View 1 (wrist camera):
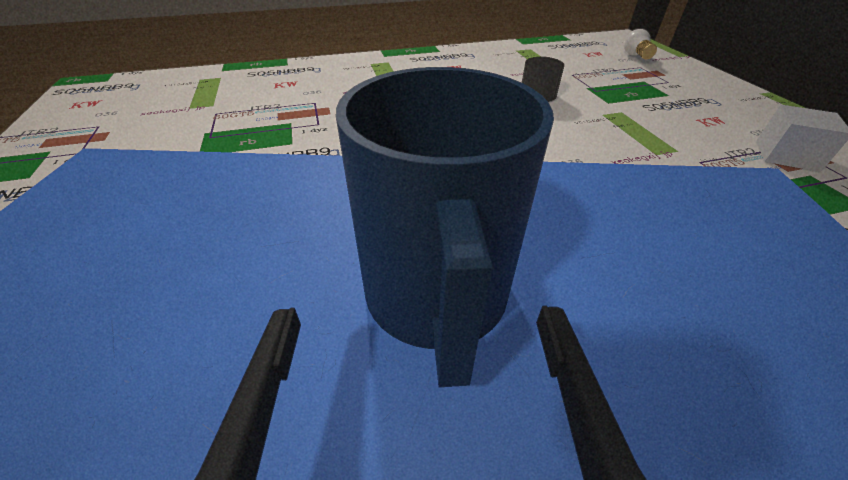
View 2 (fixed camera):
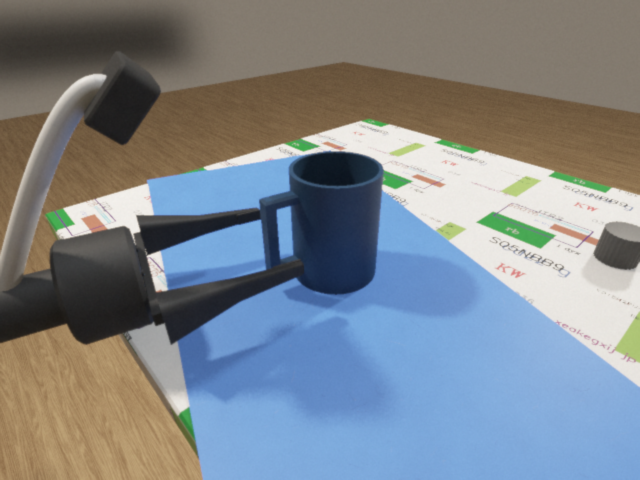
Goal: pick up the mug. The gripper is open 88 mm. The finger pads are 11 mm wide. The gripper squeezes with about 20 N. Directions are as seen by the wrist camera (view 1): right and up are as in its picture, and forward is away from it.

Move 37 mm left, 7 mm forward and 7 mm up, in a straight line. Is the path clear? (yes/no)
no
